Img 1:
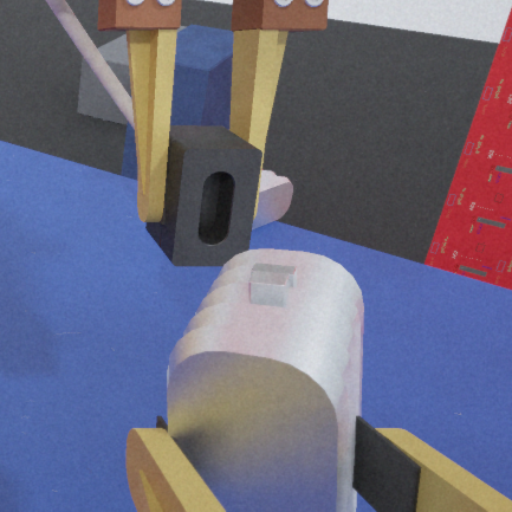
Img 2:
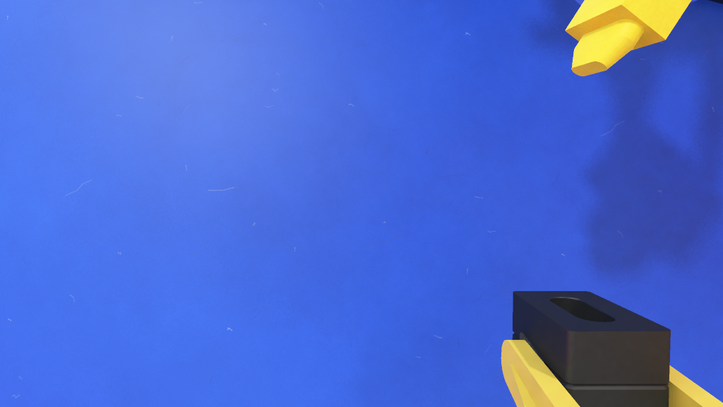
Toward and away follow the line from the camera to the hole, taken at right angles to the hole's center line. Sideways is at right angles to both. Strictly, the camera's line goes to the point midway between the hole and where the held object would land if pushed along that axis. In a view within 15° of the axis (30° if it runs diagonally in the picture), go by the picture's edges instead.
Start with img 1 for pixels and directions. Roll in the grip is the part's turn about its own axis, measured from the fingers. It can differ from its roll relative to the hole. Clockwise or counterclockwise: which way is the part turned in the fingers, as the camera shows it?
counterclockwise
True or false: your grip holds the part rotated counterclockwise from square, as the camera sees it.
True
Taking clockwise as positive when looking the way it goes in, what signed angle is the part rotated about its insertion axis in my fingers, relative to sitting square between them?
-7.4°
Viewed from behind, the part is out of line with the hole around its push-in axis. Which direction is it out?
Counterclockwise
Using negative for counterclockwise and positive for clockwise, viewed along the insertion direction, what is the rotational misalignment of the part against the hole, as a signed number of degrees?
-7.5°
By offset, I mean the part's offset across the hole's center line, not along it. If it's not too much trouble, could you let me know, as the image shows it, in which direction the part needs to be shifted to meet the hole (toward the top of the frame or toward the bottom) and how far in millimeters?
Toward the top of the frame, 4 mm
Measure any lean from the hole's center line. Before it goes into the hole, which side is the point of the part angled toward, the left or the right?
It's angled toward the right.
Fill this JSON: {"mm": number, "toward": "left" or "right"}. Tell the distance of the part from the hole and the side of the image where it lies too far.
{"mm": 3, "toward": "left"}
